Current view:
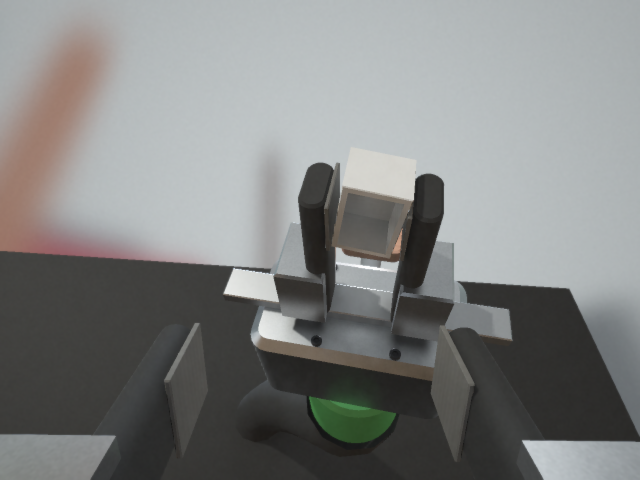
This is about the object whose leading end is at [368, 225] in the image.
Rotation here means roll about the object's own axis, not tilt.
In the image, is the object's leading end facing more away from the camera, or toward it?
toward

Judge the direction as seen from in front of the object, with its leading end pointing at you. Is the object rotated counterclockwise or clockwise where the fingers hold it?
clockwise
